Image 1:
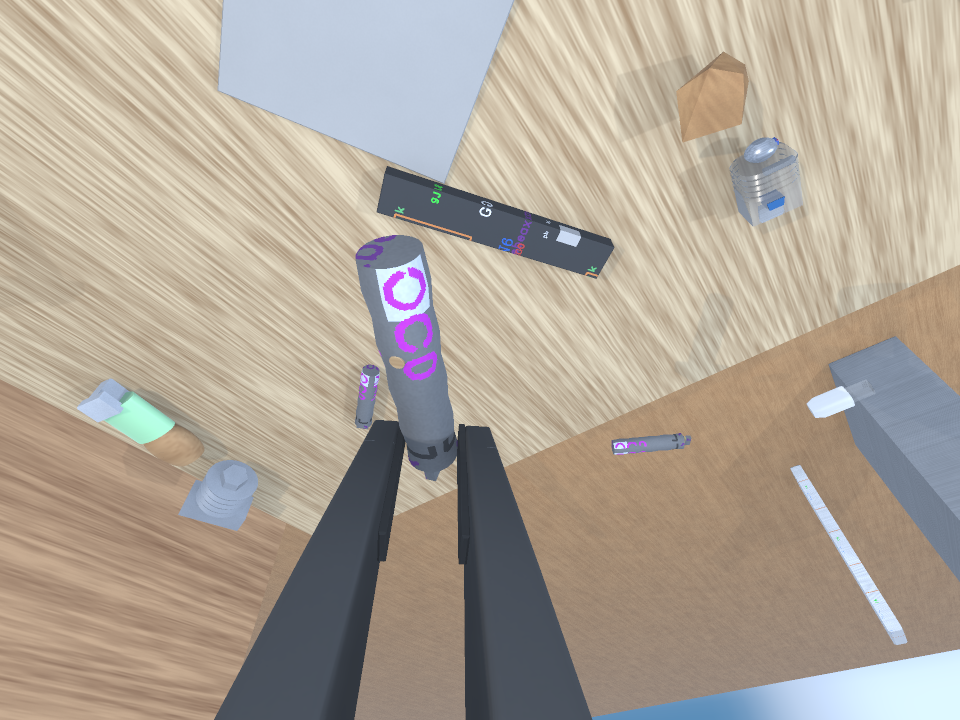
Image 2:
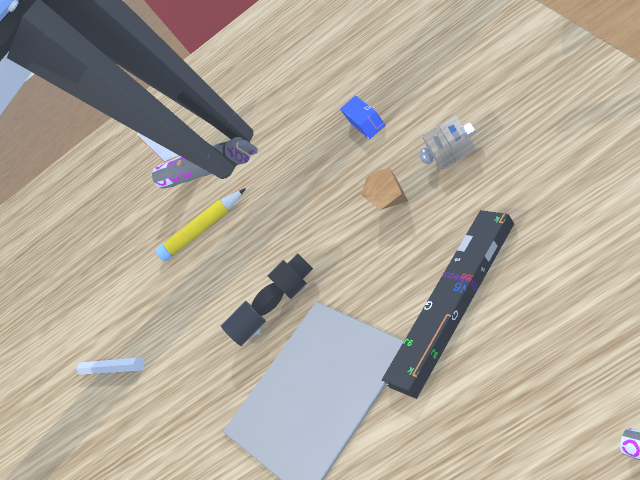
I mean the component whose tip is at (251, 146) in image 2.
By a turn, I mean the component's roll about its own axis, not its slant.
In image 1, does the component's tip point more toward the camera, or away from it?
away
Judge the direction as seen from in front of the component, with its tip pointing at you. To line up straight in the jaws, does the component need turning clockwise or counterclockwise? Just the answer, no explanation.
clockwise
